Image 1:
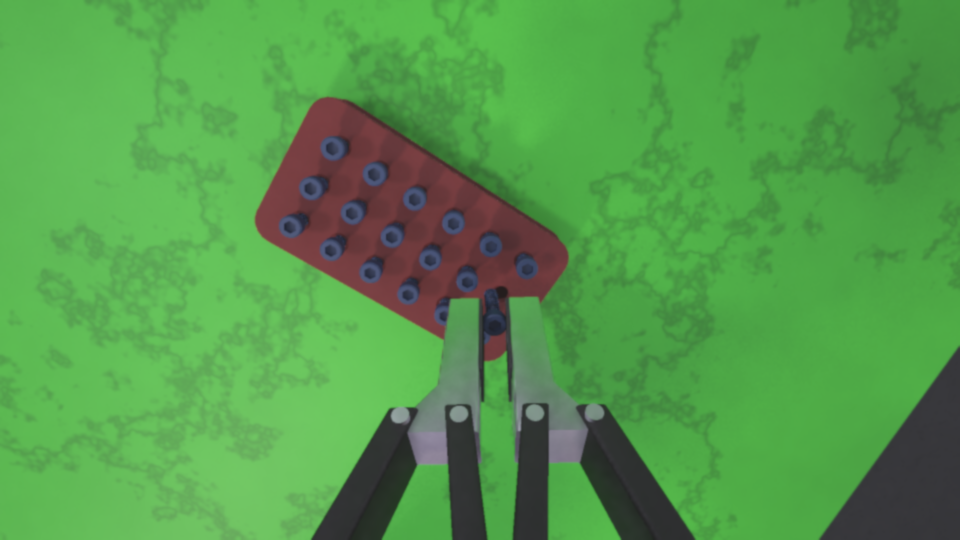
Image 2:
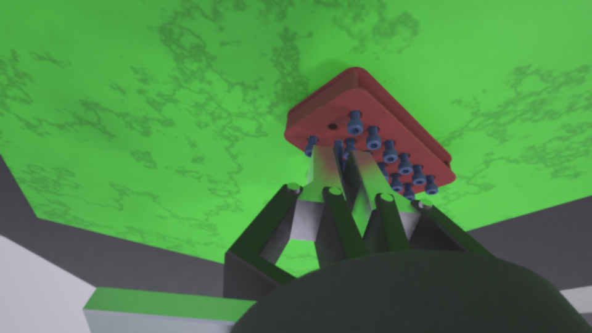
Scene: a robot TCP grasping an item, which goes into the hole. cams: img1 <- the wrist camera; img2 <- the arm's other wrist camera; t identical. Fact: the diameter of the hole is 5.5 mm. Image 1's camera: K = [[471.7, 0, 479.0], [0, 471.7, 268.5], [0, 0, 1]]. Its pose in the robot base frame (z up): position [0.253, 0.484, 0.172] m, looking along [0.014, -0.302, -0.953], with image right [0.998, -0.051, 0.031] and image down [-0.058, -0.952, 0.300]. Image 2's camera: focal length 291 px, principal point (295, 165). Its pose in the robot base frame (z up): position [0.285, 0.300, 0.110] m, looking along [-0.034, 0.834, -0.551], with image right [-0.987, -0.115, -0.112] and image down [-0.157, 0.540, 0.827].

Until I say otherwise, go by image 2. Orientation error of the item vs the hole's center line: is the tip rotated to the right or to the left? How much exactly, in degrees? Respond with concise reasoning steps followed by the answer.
Tip at (338, 142)
10 mm back along its center line: (338, 156)
If it were straight, that would be at (338, 157)
The difference has a component of 0.2 px to the right
At about 1.92 px/mm, that's 0.2 / 1.92 = 0.1 mm
Its rear end leans asin(0.1 / 10) = 1° that way, so its tip points to the left
So: 1 degree left
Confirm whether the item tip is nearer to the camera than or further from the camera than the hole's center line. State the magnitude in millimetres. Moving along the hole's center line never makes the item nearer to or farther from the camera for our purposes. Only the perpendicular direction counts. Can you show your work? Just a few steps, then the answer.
Image 2: tip at (338, 142), hole at (332, 128)
Image 1: tip at (490, 294), hole at (501, 293)
Let g be the gap along the axis, d the offset away from image 2's camera, and s the offset to the right in image 2
s ≈ 3.8 mm
In image 2 it looks 7.6 mm out along the axis: 0.75 g + 0.66 d - 0.01 s = 7.6
In image 1 it looks -0.5 mm out along the axis: 0.36 g - 0.93 d + 0.04 s = -0.5
Solving: g = 7.1 mm, d = 3.5 mm
So: 3.5 mm further
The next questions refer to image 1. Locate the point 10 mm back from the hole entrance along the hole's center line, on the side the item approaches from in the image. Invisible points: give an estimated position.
(503, 302)
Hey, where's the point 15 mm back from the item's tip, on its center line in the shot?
(492, 311)
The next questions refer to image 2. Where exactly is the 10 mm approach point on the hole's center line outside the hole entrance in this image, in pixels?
(331, 142)
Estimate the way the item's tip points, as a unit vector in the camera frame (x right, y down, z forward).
[0.11, -0.81, 0.58]
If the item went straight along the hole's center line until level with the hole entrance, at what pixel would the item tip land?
(339, 132)
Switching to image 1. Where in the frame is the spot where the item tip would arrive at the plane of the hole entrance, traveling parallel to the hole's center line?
(489, 287)
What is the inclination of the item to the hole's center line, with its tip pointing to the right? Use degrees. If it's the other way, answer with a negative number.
0
